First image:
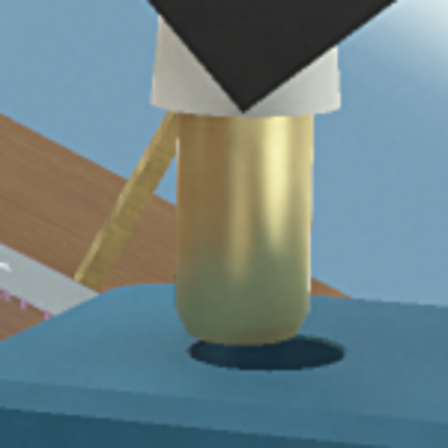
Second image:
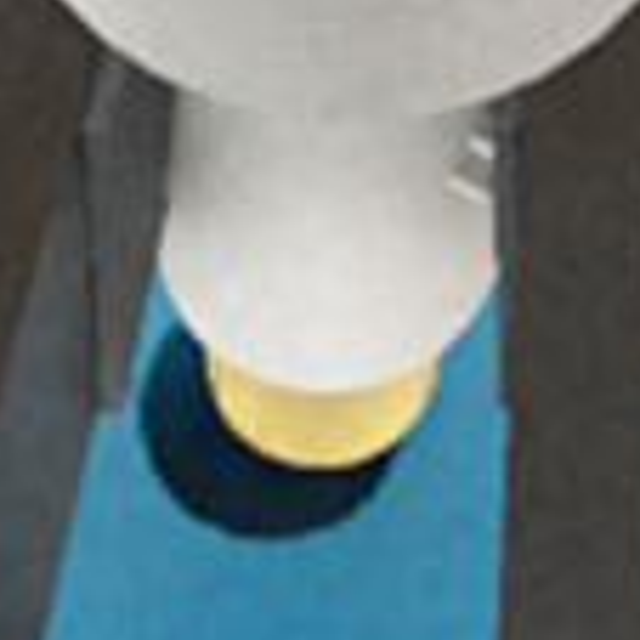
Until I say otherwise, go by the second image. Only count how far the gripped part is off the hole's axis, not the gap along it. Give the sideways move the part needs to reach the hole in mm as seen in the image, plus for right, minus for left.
-1 mm
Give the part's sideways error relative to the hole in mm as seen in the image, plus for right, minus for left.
+1 mm
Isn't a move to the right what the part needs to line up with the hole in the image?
No
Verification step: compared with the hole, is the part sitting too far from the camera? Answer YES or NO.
YES
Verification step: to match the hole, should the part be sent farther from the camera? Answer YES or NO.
NO
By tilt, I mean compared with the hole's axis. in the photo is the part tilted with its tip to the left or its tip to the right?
right
